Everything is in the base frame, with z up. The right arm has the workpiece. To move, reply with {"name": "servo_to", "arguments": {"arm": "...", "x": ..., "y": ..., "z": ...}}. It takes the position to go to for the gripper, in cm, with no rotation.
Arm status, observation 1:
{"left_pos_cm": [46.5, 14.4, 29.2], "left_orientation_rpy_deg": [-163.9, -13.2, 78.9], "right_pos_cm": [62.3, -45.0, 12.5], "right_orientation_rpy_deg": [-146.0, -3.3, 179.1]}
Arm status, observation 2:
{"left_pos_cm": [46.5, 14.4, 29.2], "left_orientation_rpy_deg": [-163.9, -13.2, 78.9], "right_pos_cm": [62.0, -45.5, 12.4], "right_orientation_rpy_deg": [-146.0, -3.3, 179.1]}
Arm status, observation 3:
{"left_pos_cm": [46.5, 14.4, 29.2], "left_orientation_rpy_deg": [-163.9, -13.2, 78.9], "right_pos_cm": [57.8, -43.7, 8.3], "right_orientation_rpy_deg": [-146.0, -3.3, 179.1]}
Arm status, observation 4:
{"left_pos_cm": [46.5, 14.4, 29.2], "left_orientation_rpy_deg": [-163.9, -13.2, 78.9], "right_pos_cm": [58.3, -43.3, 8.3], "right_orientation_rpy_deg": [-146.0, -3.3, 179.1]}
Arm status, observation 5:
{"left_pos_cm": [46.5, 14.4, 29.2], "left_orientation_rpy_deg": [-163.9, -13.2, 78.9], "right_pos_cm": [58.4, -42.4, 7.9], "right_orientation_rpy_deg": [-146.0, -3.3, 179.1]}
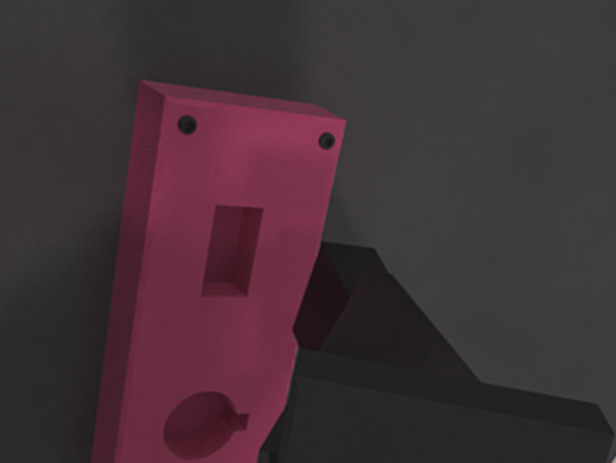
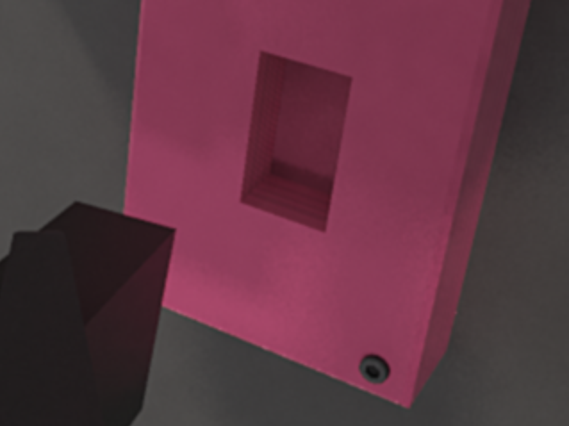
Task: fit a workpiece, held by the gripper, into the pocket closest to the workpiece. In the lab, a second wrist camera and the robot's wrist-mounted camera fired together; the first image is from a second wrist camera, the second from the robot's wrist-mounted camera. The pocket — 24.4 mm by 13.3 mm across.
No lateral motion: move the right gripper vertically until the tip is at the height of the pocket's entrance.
{"name": "servo_to", "arguments": {"arm": "right", "x": 58.4, "y": -42.4, "z": 4.0}}

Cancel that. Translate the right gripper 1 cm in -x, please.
{"name": "servo_to", "arguments": {"arm": "right", "x": 57.4, "y": -42.4, "z": 7.9}}

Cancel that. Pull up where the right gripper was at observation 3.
[57.8, -43.7, 8.3]

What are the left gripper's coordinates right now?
[46.5, 14.4, 29.2]
